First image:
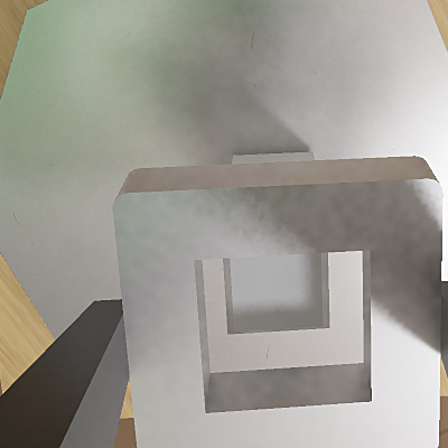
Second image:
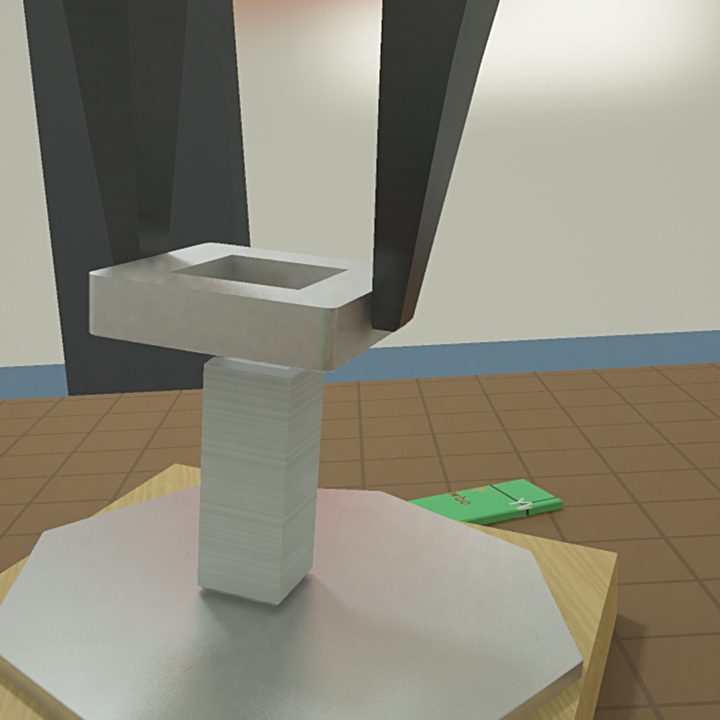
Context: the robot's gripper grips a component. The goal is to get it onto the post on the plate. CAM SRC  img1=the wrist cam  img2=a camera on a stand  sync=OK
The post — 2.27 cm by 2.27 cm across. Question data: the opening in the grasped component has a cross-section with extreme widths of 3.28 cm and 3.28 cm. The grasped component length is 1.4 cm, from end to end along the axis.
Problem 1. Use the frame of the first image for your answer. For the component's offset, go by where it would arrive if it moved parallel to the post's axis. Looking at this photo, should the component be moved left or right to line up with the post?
It should be moved left.

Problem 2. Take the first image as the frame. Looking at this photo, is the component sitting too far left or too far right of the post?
It's sitting too far right.

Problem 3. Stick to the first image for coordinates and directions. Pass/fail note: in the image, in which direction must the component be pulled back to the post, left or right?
Left

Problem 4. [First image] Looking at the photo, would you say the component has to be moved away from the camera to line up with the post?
Yes
